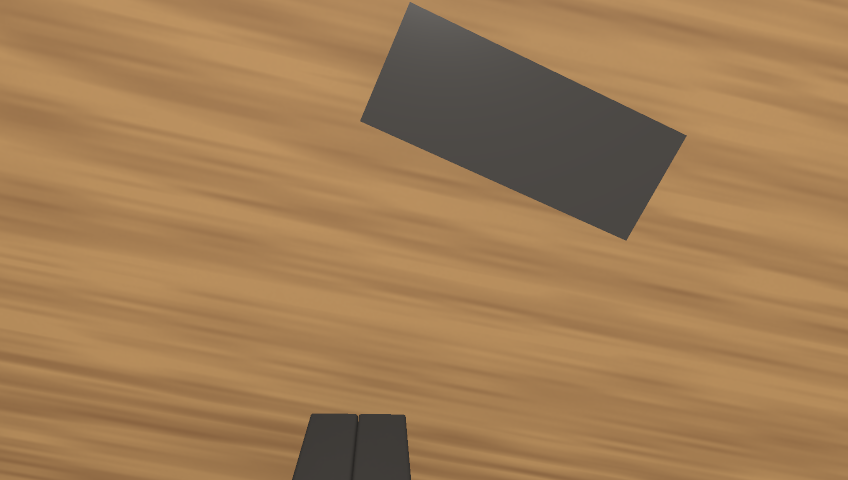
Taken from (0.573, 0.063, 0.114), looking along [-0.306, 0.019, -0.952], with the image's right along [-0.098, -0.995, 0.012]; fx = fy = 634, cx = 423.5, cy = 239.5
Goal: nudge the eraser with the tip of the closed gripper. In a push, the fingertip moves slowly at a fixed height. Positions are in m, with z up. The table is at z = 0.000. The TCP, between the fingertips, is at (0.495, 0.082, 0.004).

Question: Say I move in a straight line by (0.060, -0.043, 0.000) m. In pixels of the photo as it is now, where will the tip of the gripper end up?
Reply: (563, 130)

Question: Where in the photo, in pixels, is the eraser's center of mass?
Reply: (519, 124)

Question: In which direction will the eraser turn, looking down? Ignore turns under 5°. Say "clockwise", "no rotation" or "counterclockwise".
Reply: counterclockwise
